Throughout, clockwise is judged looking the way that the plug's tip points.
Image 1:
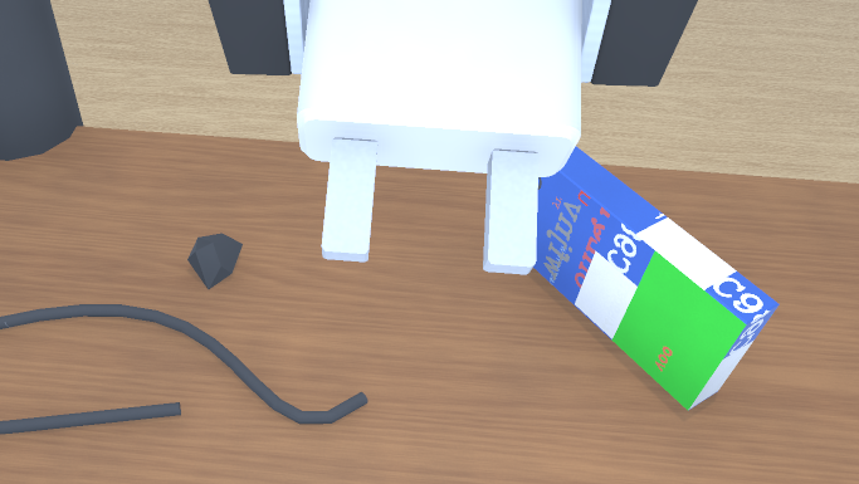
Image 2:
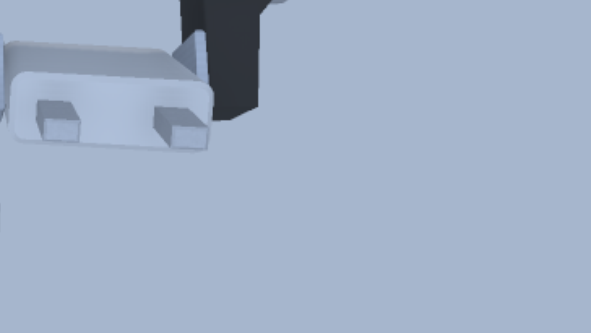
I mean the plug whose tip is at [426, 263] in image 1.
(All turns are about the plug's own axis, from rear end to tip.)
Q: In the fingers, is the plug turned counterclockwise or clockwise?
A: counterclockwise

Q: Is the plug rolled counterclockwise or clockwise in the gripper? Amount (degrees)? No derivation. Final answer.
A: counterclockwise, 4 degrees
